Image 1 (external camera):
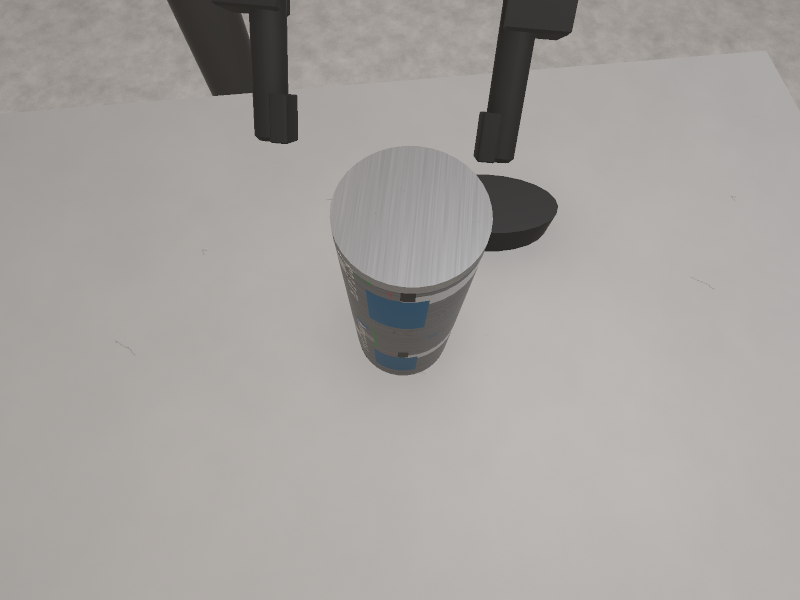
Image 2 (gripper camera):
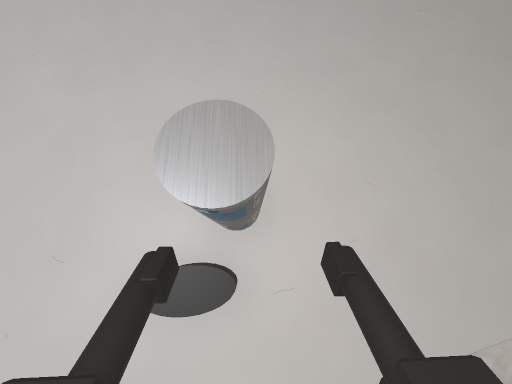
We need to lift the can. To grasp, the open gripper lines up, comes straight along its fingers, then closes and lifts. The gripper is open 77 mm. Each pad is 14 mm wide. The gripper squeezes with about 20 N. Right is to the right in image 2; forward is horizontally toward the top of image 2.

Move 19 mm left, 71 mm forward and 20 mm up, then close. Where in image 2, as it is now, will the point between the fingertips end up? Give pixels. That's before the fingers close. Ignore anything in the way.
(216, 115)

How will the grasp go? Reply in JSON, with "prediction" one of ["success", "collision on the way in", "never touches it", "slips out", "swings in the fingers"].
{"prediction": "success"}

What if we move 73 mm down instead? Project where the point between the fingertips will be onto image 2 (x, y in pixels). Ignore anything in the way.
(250, 249)

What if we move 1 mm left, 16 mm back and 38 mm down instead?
(248, 276)

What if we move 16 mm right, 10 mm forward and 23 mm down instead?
(274, 237)

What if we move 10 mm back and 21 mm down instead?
(250, 270)
